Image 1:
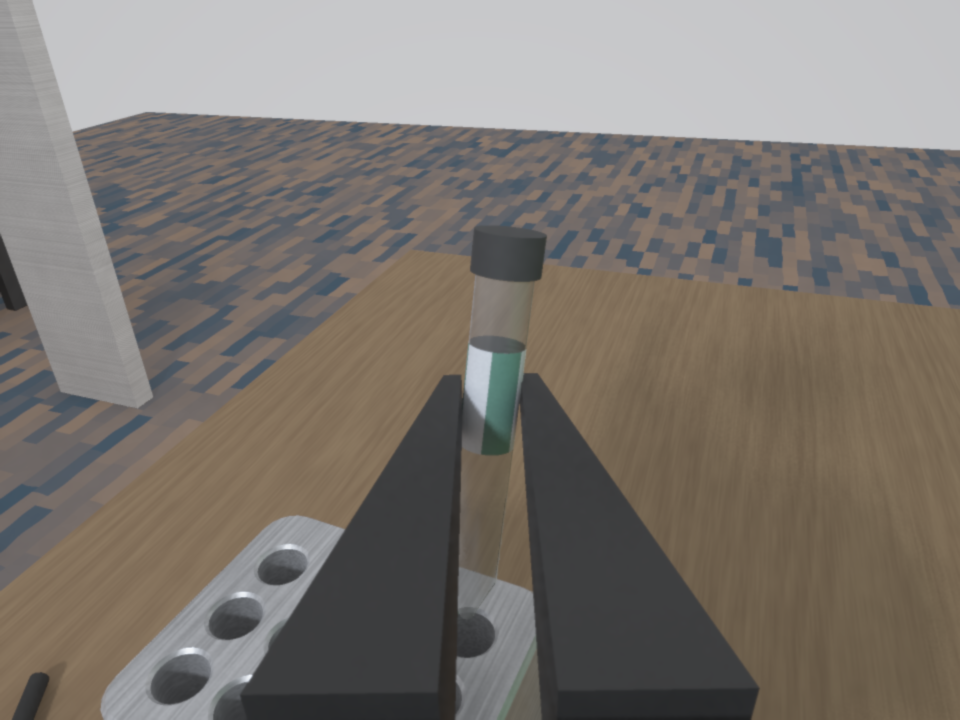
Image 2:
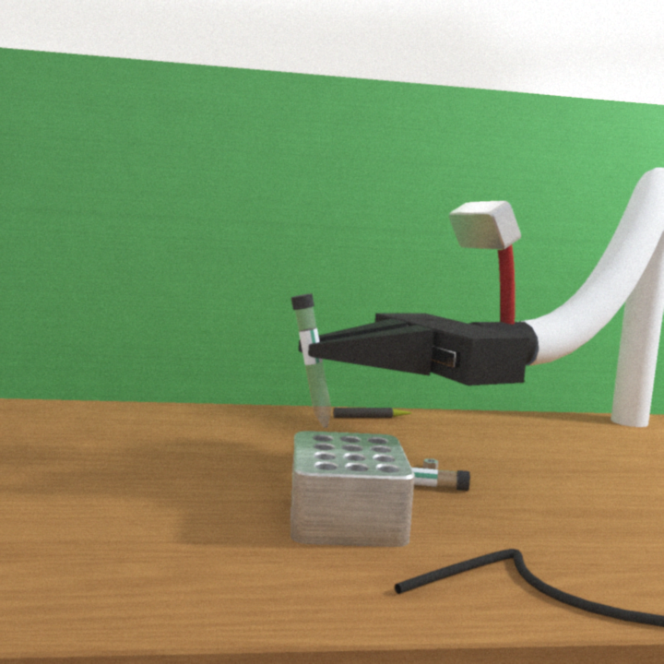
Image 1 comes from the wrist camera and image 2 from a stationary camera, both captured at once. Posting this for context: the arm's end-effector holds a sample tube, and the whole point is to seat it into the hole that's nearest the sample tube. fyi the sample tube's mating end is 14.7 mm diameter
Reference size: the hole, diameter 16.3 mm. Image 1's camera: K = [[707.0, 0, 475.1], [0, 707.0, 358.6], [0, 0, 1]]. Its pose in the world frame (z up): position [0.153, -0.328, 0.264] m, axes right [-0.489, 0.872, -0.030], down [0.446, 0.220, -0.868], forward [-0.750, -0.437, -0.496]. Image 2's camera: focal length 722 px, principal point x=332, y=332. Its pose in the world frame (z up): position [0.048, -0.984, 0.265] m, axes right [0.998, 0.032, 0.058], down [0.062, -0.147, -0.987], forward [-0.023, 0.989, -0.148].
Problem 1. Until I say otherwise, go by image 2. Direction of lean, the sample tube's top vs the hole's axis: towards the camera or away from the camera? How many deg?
away, 1°

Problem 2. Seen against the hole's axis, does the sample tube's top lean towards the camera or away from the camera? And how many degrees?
away, 1°

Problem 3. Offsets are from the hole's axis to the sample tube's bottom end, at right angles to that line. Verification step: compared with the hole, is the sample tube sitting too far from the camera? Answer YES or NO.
YES

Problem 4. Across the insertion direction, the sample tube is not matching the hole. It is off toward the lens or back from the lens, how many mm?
Back from the lens, 1 mm.

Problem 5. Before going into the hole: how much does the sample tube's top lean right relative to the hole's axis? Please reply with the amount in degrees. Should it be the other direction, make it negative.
-13

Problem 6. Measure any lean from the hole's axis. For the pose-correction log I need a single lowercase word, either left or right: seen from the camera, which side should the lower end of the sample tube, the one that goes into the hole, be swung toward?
left
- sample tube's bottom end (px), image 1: x=466, y=615
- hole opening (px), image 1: x=467, y=631
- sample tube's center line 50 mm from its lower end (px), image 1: x=484, y=459
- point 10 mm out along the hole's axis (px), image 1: x=466, y=608
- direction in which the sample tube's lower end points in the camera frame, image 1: [-0.10, 0.94, 0.32]
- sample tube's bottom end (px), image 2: x=325, y=426
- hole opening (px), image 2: x=323, y=438
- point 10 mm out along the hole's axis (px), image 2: x=323, y=426
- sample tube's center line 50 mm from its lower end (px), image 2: x=314, y=368
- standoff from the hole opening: 9 mm
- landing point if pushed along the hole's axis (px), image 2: x=325, y=437
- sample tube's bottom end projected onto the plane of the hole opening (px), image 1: x=467, y=637
